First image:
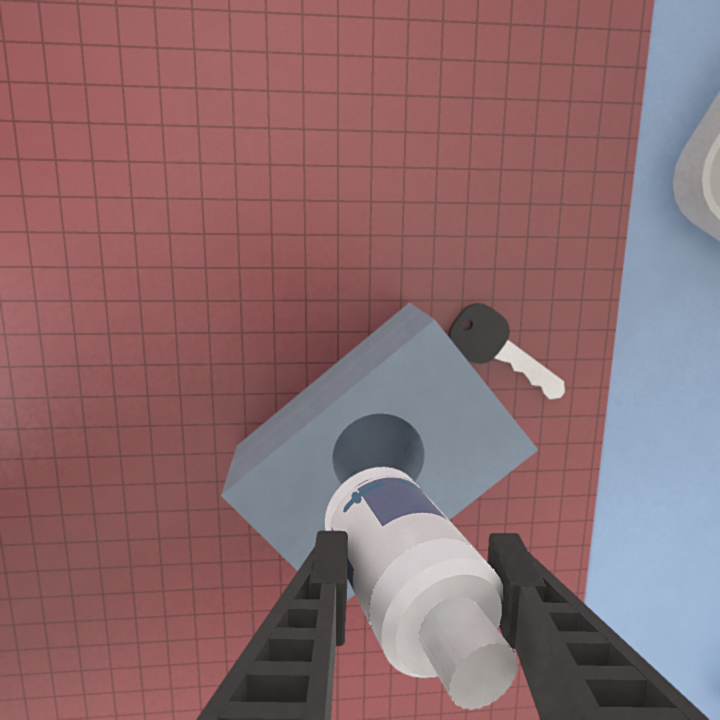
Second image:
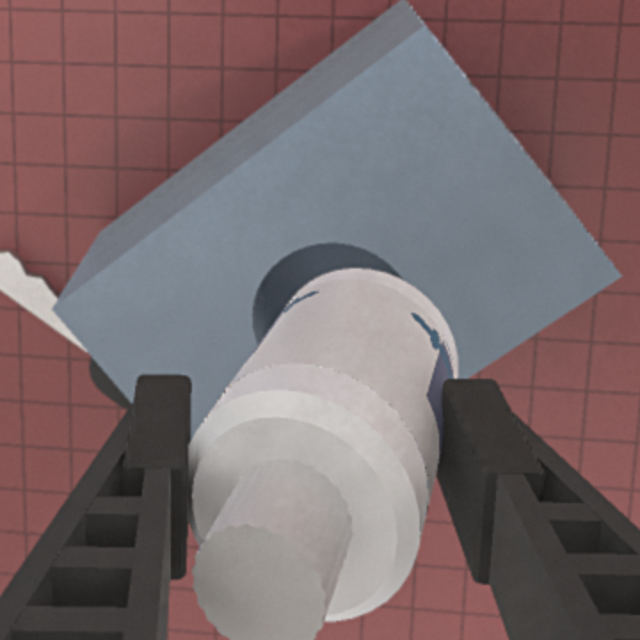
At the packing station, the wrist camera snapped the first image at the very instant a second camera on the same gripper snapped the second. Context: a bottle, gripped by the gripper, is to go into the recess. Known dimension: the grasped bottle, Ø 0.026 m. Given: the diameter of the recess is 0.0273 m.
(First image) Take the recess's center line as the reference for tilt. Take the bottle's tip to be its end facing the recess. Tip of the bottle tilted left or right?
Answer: Left

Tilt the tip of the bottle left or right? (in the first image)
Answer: Right

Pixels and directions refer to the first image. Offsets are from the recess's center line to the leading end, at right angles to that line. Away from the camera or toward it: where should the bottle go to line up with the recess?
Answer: Toward it

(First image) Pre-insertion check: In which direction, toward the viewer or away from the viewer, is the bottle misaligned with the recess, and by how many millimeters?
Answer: Away from the viewer, 4 mm

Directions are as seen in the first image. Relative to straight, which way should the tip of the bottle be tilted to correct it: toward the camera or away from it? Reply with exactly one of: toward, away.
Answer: away

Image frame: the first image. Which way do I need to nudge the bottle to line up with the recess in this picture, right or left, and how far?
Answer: Right, 6 mm

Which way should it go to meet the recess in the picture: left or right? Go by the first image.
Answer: Right
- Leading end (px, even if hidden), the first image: (371, 510)
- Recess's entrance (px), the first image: (378, 457)
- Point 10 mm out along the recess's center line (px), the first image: (383, 472)
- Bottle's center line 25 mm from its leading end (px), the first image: (411, 568)
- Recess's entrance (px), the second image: (333, 319)
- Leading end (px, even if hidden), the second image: (367, 350)
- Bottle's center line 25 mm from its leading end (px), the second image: (329, 434)
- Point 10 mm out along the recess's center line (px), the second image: (333, 347)
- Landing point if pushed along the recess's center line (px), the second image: (361, 291)
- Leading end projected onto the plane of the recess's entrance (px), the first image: (363, 475)

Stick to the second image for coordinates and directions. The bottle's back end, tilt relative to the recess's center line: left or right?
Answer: Left

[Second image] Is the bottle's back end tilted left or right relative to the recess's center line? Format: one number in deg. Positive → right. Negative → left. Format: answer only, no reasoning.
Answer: -13
